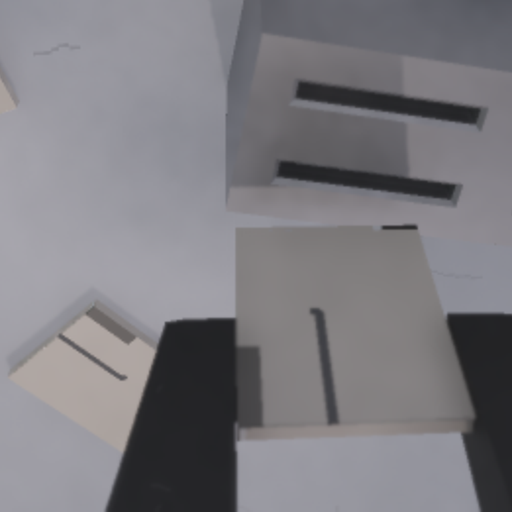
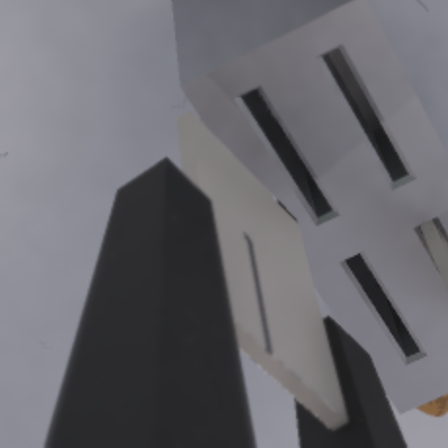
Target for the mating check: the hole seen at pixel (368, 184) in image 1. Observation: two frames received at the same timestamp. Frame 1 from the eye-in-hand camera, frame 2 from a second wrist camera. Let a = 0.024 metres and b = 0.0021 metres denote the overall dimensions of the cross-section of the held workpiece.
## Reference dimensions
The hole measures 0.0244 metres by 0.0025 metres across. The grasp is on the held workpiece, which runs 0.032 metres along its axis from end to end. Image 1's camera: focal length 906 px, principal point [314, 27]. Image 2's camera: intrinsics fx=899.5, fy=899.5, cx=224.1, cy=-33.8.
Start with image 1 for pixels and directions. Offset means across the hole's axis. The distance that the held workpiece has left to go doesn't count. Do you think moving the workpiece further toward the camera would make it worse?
No
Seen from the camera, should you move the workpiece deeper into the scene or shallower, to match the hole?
Shallower
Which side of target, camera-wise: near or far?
Far.
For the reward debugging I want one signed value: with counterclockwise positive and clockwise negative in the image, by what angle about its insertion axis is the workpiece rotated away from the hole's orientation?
9°
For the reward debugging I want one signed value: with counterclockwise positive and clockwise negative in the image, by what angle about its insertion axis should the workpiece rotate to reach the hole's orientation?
-9°
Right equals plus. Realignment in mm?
6.7 mm
